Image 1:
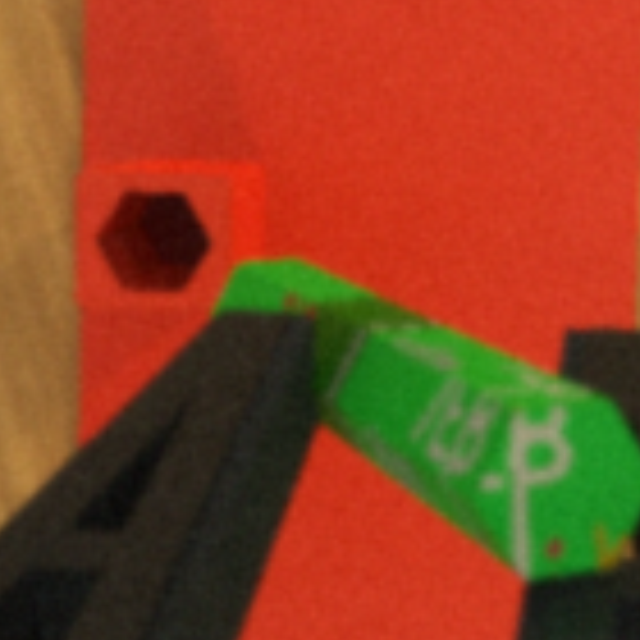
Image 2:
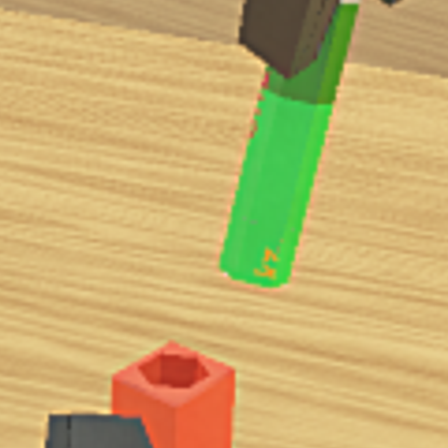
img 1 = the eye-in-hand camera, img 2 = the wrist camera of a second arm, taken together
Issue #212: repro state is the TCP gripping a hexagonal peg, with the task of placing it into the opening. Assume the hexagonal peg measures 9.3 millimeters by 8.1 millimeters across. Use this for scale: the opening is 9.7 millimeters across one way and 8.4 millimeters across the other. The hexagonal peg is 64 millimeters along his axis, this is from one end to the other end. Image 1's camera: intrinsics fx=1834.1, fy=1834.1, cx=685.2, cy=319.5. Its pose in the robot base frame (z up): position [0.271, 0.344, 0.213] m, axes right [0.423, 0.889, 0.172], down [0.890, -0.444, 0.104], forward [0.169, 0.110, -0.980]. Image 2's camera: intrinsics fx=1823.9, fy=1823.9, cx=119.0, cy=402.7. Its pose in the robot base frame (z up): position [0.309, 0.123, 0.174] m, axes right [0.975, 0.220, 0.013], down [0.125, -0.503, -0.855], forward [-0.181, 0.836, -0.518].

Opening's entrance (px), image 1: [153, 241]
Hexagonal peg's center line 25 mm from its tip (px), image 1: [353, 361]
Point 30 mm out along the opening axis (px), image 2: [181, 156]
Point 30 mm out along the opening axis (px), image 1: [104, 269]
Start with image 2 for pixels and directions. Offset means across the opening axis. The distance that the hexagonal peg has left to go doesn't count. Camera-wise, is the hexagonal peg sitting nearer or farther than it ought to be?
farther
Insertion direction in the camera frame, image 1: [-0.17, -0.10, 0.98]
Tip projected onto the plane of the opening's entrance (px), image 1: [276, 297]
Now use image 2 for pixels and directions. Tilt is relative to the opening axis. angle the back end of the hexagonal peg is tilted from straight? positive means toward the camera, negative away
-11°
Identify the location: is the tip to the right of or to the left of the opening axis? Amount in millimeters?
9.6 mm right
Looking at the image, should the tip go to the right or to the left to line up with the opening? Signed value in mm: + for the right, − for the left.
-9.6
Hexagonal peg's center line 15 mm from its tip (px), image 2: [280, 163]
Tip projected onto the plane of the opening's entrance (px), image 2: [248, 353]
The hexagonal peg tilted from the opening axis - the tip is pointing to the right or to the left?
Left
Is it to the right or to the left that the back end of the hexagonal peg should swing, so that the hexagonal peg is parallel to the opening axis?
Left
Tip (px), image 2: [252, 276]
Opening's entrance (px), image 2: [173, 371]
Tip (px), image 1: [270, 311]
